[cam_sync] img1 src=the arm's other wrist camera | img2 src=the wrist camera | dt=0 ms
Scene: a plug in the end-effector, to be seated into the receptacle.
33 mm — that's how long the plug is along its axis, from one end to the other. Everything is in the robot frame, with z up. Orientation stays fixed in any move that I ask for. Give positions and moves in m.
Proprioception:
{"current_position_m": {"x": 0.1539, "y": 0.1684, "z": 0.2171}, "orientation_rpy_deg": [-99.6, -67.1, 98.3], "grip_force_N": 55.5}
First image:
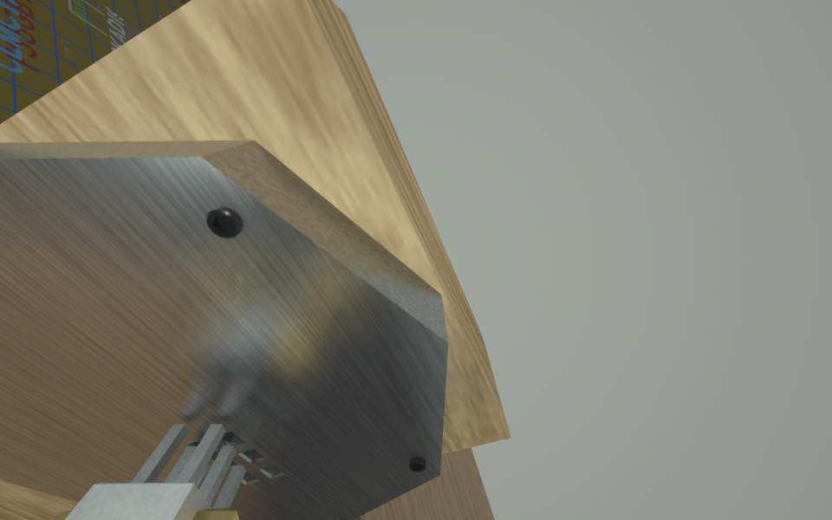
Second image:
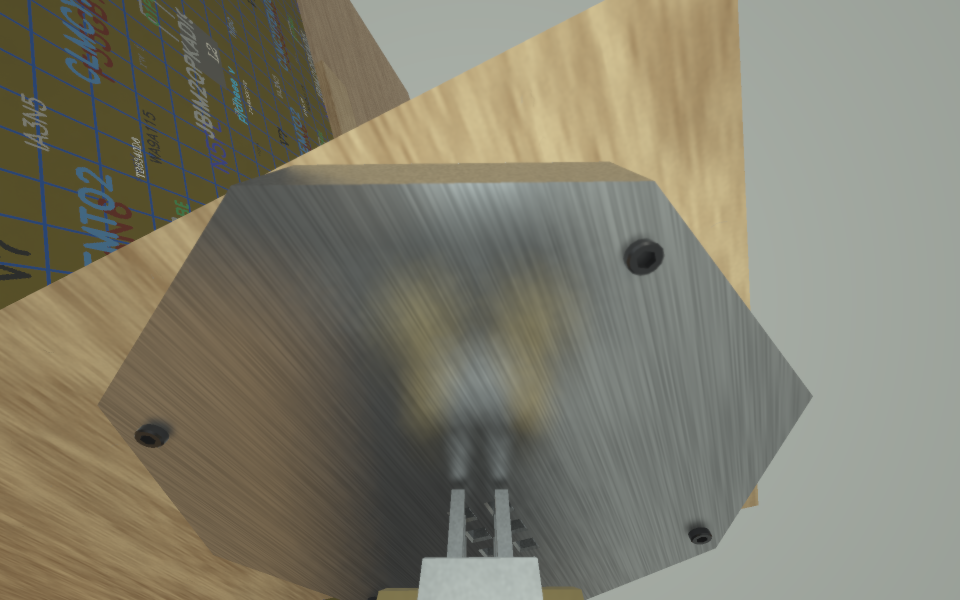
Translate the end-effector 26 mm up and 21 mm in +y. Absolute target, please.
{"x": 0.1539, "y": 0.1894, "z": 0.2431}
